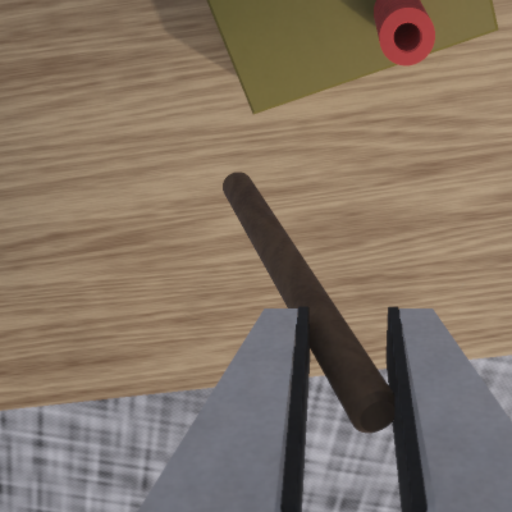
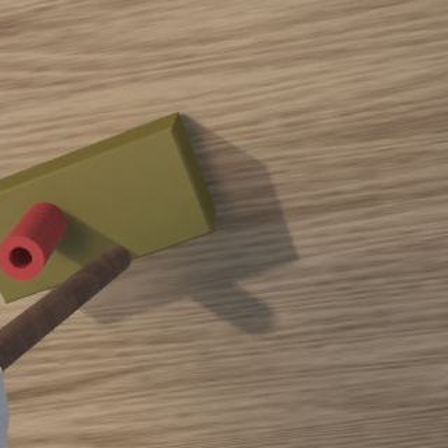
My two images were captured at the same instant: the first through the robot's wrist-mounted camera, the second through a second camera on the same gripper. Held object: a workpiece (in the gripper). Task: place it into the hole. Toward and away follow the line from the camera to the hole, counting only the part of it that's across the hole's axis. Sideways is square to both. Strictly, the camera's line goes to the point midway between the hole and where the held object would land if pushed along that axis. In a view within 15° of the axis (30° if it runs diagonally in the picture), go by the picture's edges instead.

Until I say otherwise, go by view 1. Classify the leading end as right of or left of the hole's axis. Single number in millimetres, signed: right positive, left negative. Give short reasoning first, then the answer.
Leading end at (236, 184), hole at (407, 37)
Gap along the axis ≈ 44.6 mm
Pushed straight in, it lands at (258, 111)
Its miss has a component of 149.2 px left
Scale that way ≈ 4.36 px/mm
Offset = 149.2 / 4.36 = 34.2 mm
Answer: -34.2
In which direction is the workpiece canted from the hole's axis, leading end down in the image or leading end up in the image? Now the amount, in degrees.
Down, 1°
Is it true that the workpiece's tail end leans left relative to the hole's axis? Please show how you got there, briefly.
Leading end at (236, 184)
50 mm back along its center line: (318, 319)
If it were straight, that would be at (191, 337)
The difference has a component of 125.4 px right
At about 7.81 px/mm, that's 125.4 / 7.81 = 16.1 mm
Its tail end leans asin(16.1 / 50) = 19° that way, so its leading end points left
Answer: No
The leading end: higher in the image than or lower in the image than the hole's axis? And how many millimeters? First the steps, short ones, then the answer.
Leading end at (236, 184), hole at (407, 37)
Gap along the axis ≈ 44.6 mm
Pushed straight in, it lands at (258, 111)
Its miss has a component of 74.4 px down in the image
Scale that way ≈ 4.42 px/mm
Offset = 74.4 / 4.42 = 16.8 mm
Answer: Lower, 16.8 mm
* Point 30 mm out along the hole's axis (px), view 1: (420, 71)
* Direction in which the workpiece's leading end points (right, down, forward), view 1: [-0.32, -0.48, 0.81]
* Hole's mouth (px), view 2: (20, 258)
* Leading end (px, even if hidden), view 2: (120, 256)
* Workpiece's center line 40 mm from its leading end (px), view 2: (9, 343)
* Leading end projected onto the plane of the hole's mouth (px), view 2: (145, 194)
